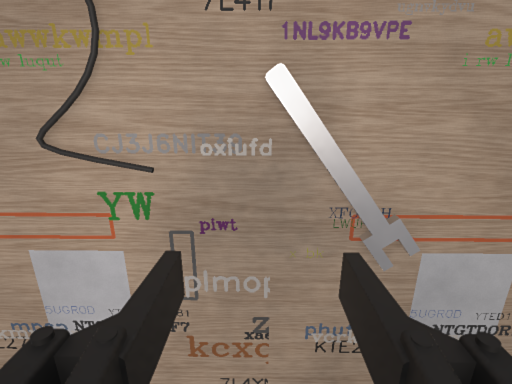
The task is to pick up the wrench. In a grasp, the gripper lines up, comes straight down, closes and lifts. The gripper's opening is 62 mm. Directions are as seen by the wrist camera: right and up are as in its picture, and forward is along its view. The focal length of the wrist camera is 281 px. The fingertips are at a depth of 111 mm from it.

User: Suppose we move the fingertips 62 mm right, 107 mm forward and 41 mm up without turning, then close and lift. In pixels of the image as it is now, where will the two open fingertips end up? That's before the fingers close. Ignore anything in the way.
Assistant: (299, 181) and (379, 181)

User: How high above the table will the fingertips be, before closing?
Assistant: 3 mm

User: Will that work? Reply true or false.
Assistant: true
